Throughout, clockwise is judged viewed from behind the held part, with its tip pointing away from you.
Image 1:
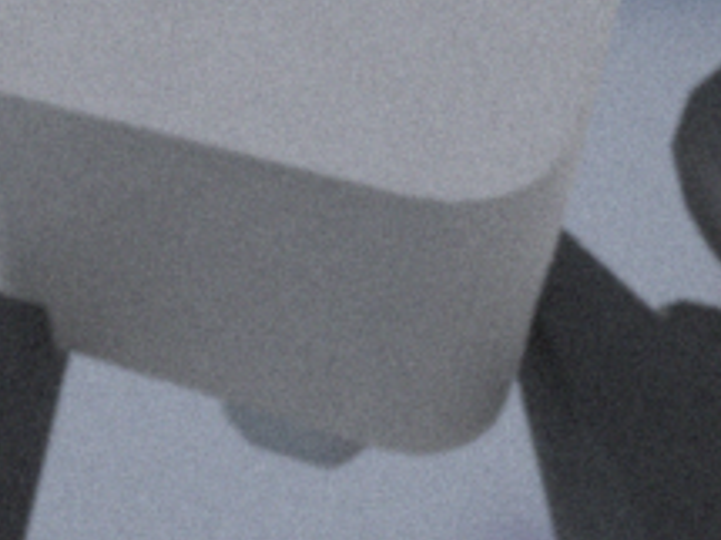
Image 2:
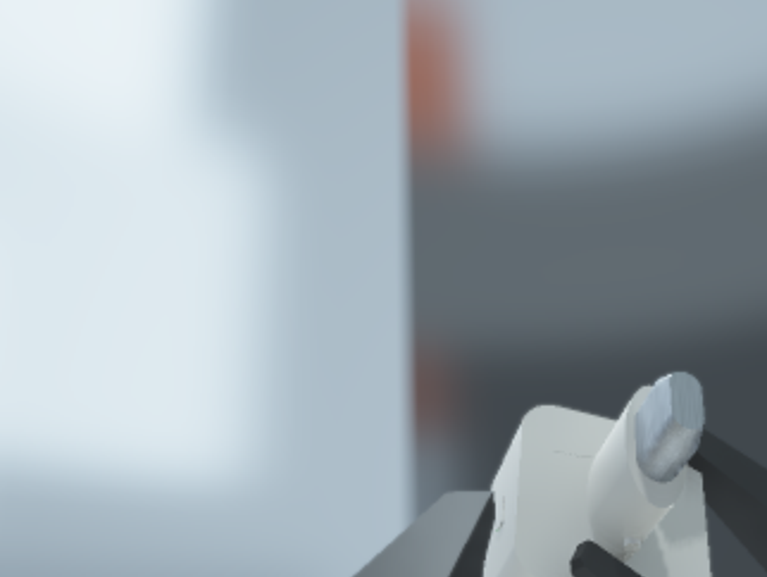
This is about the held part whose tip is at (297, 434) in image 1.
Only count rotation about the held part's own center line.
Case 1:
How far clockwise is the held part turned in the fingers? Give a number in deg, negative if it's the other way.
20.8
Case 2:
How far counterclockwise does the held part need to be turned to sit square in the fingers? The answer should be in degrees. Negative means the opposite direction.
20.8
